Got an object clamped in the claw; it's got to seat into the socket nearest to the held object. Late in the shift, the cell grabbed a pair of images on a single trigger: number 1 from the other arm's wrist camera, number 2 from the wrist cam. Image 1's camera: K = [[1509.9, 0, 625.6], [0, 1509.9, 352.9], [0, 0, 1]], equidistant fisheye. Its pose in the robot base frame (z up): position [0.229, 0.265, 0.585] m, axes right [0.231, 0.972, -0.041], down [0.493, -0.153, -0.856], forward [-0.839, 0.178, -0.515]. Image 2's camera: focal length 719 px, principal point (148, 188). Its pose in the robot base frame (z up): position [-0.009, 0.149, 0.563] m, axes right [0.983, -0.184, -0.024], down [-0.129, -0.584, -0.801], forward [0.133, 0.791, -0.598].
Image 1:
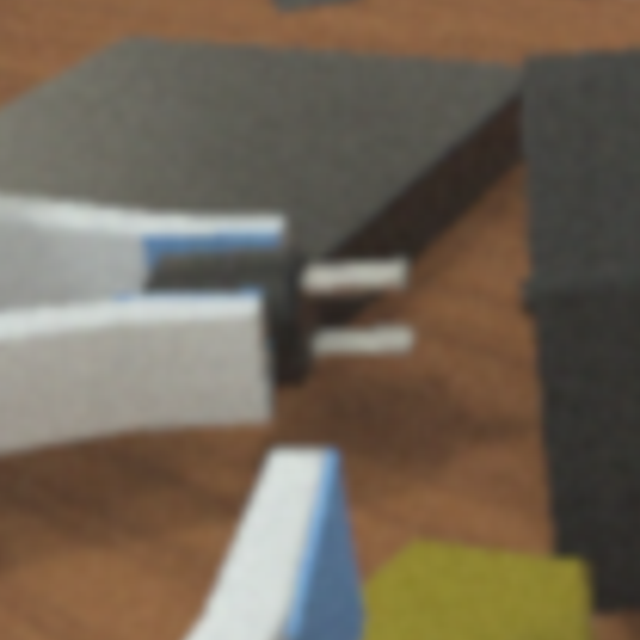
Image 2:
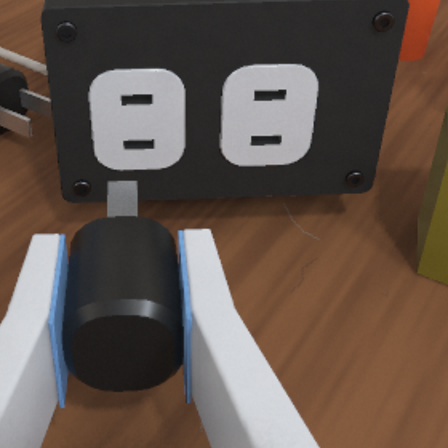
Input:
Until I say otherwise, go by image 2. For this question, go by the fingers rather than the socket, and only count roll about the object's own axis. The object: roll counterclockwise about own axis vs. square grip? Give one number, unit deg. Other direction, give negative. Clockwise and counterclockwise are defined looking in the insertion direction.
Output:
0
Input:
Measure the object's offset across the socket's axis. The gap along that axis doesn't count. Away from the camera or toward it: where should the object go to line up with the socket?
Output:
Toward it
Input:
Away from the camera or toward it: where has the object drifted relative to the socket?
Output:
Away from it
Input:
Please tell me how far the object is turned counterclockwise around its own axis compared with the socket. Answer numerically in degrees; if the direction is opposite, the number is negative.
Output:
0
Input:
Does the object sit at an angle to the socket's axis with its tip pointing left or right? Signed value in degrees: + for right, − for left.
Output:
0
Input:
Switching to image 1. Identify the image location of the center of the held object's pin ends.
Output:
(407, 308)
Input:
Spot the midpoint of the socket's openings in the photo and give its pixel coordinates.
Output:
(535, 266)
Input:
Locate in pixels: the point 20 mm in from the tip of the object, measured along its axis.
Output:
(290, 316)
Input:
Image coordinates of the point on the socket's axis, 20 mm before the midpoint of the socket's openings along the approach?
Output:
(413, 275)
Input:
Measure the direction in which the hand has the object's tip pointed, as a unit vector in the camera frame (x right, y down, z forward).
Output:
[1.00, -0.06, 0.05]
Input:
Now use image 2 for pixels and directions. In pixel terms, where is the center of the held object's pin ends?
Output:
(123, 206)
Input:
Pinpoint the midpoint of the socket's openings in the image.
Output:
(137, 122)
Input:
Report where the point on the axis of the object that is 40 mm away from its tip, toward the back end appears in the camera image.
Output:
(123, 340)
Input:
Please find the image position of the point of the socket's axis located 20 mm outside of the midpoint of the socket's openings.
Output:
(139, 170)
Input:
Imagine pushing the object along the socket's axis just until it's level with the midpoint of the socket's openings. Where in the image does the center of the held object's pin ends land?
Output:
(124, 151)
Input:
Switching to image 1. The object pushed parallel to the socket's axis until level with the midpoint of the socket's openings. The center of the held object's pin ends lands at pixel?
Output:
(538, 299)
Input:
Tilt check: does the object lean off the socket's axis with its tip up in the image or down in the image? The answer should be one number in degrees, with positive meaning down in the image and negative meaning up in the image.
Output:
1
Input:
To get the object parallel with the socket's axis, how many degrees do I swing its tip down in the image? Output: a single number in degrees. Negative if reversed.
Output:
-1
